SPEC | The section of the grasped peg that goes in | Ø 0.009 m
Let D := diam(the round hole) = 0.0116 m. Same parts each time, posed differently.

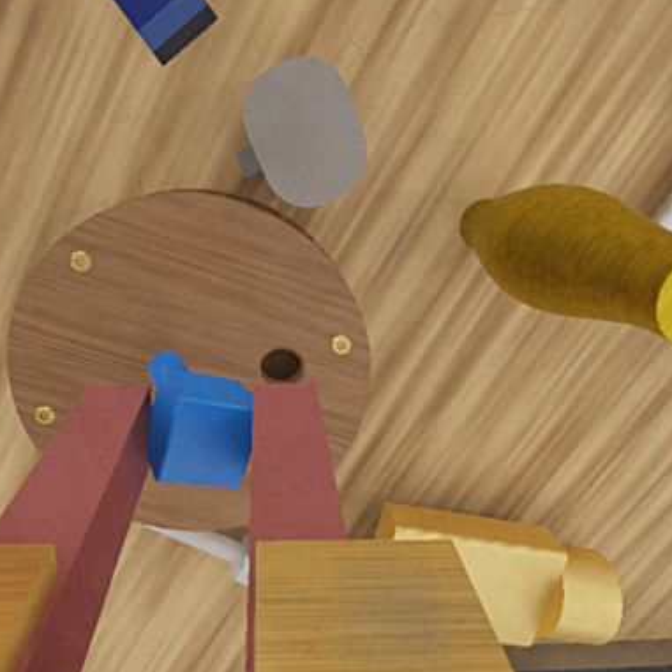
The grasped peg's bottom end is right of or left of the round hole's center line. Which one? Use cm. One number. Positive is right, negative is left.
-3.04

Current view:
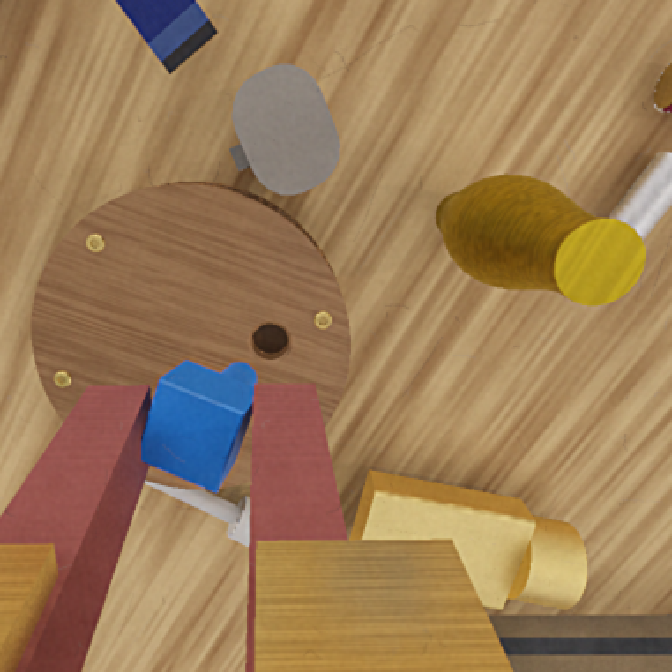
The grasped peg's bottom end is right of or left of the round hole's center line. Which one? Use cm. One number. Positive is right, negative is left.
-0.63
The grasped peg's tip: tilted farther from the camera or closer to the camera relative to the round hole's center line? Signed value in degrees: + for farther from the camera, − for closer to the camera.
5.6

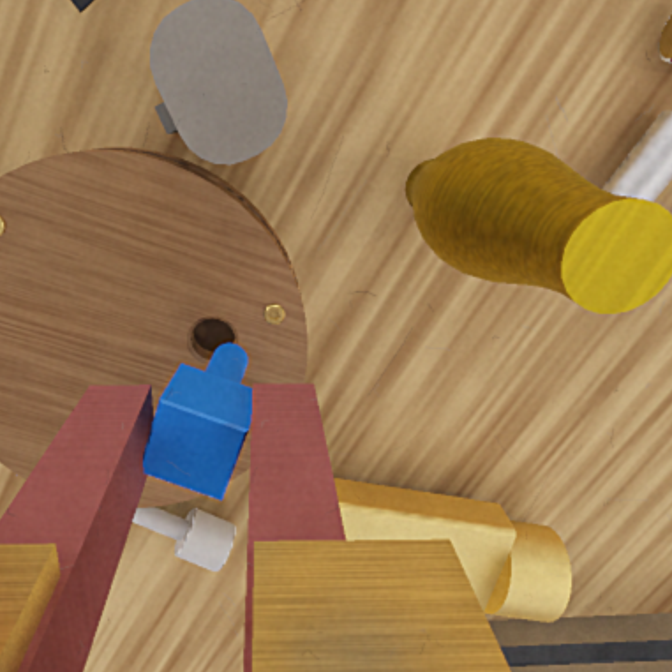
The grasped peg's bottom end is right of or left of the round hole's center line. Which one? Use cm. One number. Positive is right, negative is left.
0.54
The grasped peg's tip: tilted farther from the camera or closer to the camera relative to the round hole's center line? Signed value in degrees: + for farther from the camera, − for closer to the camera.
-2.0

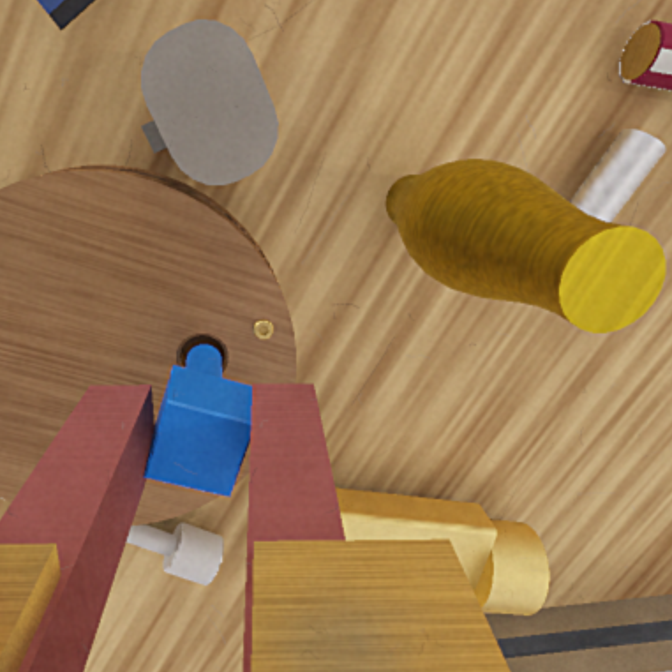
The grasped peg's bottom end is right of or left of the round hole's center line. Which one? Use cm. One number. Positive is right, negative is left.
0.05
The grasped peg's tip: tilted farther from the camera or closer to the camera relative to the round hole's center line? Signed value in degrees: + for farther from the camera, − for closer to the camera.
0.1

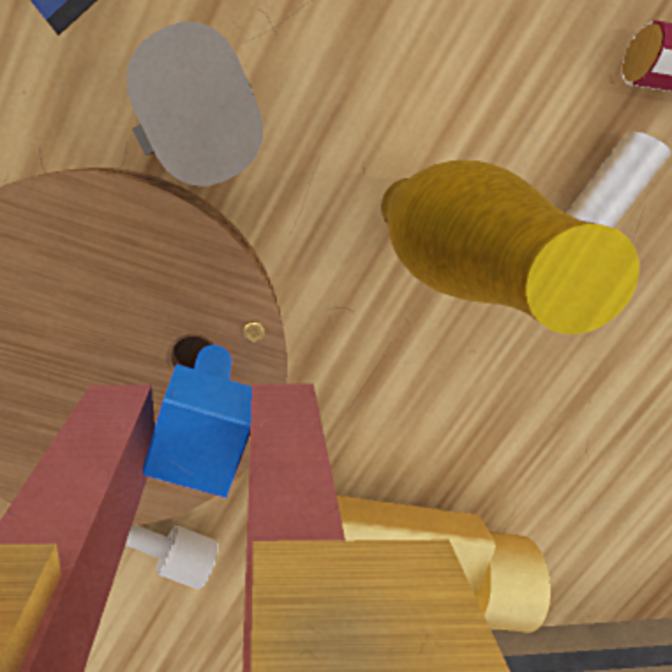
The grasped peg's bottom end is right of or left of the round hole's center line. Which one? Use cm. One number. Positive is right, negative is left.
0.56
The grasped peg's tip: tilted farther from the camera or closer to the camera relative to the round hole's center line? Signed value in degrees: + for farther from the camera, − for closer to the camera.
-0.9

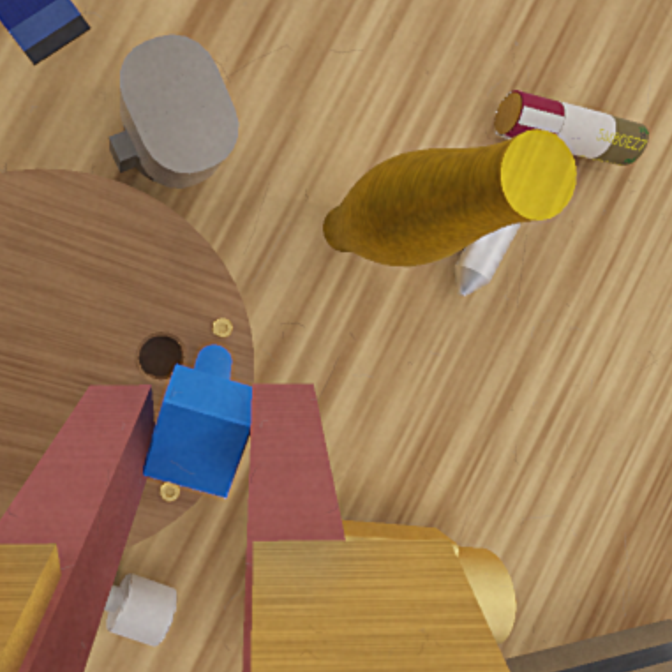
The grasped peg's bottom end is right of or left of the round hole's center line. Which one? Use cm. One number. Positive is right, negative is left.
1.33
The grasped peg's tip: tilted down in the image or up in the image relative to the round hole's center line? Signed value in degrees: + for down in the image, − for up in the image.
-15.7

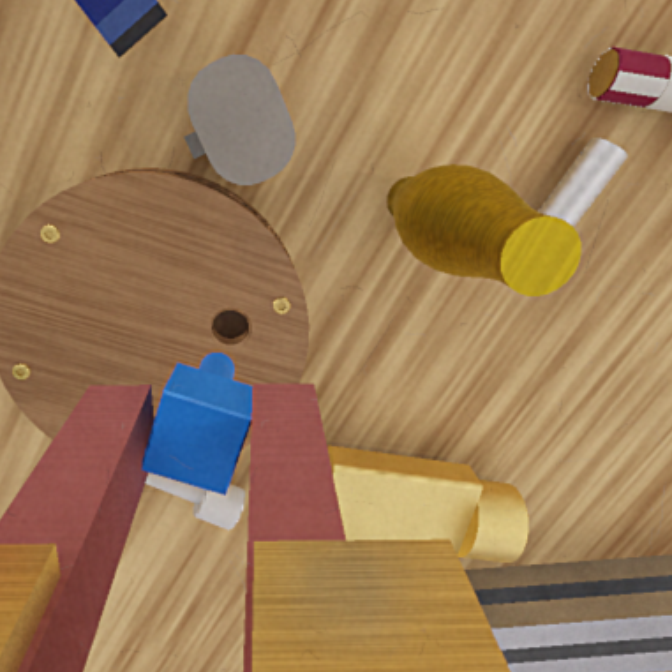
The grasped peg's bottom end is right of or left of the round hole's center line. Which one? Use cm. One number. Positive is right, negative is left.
-0.30
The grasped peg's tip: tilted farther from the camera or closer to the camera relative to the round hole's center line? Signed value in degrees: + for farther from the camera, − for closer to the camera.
4.6

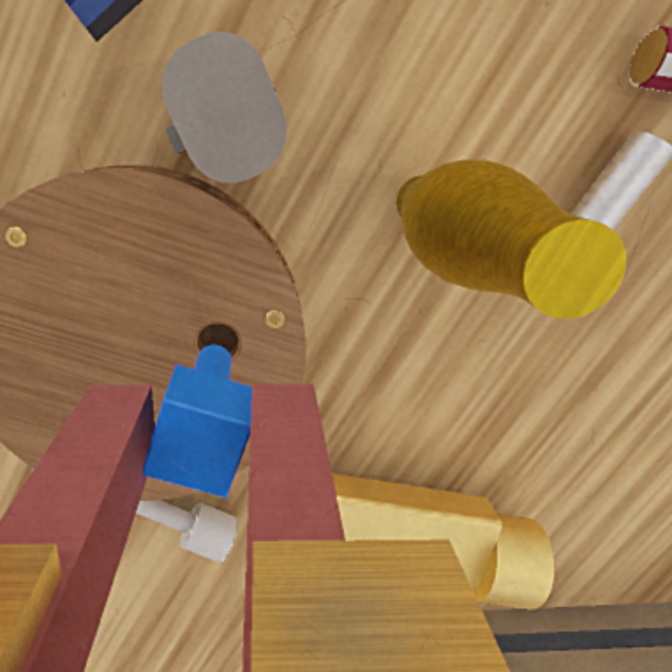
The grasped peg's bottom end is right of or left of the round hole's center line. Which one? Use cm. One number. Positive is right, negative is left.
0.00
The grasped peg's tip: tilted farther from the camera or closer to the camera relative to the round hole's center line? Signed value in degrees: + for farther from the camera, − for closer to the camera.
0.0
